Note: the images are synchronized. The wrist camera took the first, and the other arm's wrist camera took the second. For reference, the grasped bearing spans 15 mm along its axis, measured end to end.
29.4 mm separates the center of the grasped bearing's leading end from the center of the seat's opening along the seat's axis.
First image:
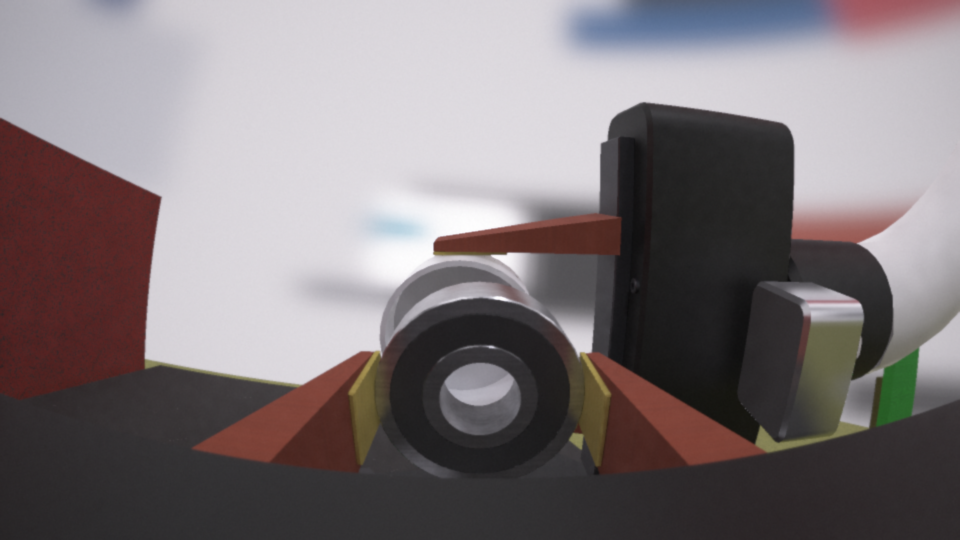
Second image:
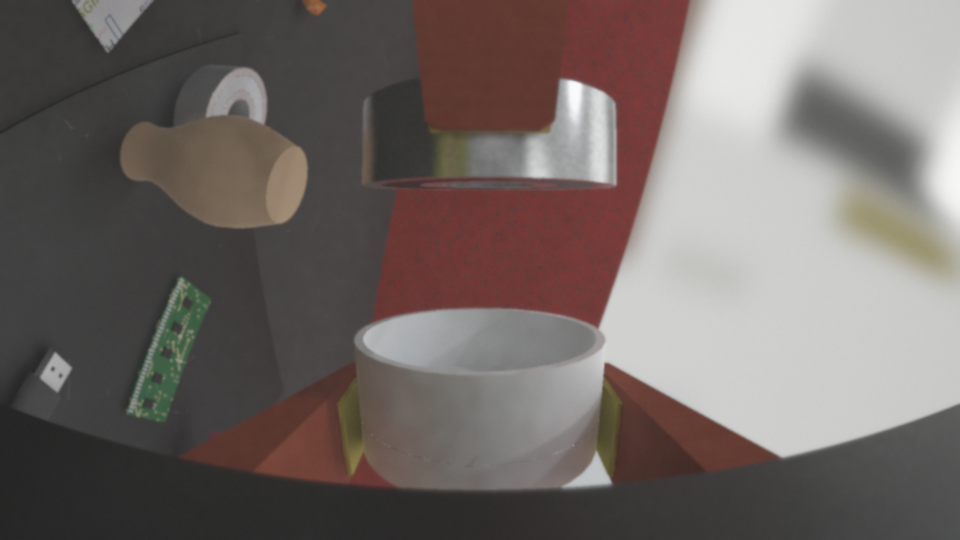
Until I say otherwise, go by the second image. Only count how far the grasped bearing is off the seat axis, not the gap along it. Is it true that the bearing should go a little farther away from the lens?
Yes
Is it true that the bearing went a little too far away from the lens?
No
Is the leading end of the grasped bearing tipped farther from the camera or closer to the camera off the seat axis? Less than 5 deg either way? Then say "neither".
neither
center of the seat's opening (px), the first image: [460, 341]
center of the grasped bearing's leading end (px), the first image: [479, 373]
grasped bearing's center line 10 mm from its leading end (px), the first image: [479, 391]
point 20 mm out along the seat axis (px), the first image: [456, 365]
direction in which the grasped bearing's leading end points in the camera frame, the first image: [-0.02, -0.17, 0.99]
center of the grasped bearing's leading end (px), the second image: [489, 185]
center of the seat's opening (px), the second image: [480, 332]
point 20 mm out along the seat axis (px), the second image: [480, 234]
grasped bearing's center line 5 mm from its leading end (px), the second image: [489, 158]
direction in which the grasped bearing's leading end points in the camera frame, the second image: [0.00, 0.99, 0.14]
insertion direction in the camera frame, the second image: [0.00, 0.99, 0.12]
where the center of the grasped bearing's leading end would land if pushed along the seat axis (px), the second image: [488, 340]
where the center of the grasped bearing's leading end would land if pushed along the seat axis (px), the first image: [479, 336]
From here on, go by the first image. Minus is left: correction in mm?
-6 mm
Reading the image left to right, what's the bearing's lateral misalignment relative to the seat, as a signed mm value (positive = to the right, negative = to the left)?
+6 mm
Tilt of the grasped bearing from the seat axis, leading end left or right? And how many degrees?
left, 1.2 deg
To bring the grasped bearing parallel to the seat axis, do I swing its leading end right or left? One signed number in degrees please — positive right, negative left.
1.2
